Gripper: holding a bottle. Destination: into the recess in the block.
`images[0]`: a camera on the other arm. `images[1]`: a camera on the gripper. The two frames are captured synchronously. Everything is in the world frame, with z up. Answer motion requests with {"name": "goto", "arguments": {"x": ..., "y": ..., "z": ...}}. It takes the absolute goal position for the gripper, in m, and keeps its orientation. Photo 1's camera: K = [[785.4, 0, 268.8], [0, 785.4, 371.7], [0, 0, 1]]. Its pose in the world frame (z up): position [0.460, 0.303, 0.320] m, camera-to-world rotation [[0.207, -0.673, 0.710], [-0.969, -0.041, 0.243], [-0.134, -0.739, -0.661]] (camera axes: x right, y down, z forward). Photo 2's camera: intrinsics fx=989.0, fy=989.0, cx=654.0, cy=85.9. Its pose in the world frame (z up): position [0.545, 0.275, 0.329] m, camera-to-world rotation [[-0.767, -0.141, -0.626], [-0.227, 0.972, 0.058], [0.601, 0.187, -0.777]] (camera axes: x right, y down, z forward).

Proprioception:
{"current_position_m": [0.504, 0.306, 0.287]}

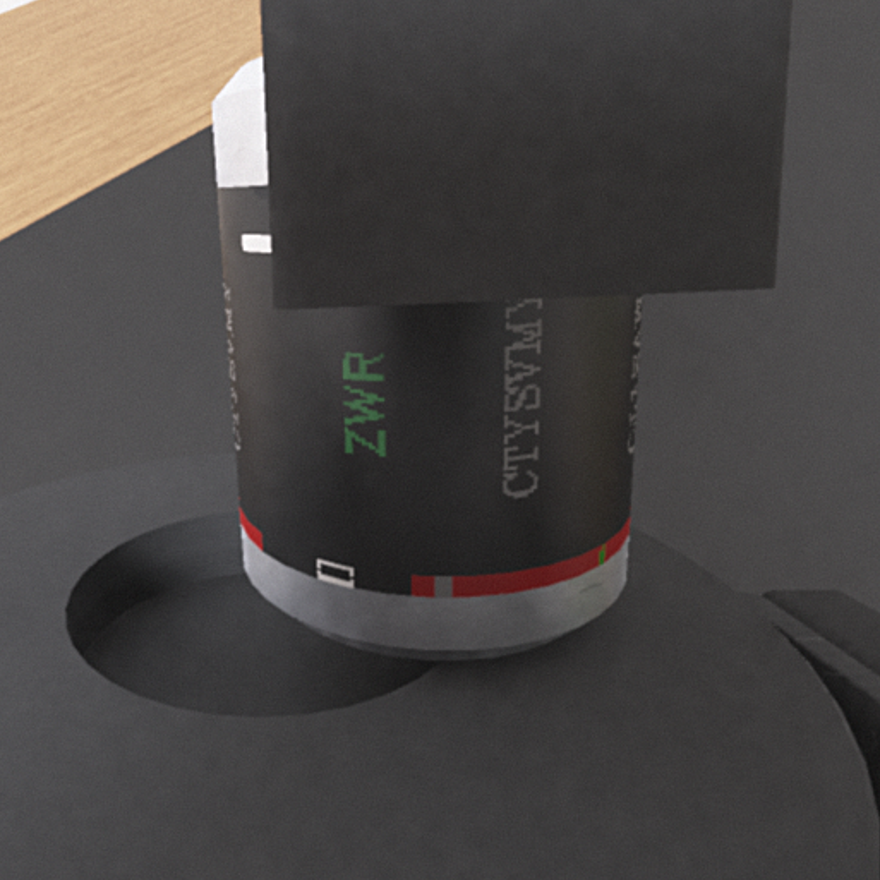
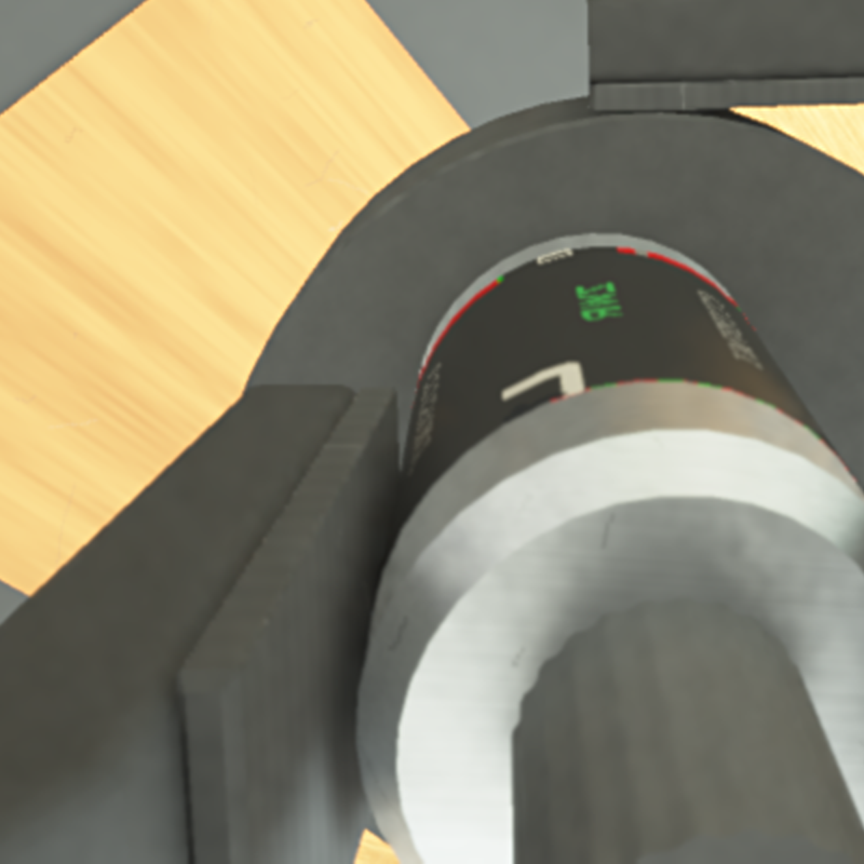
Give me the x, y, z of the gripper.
[0.504, 0.306, 0.287]
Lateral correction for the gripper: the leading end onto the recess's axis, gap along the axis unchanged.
{"name": "goto", "arguments": {"x": 0.500, "y": 0.317, "z": 0.289}}
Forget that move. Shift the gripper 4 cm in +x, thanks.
{"name": "goto", "arguments": {"x": 0.544, "y": 0.306, "z": 0.287}}
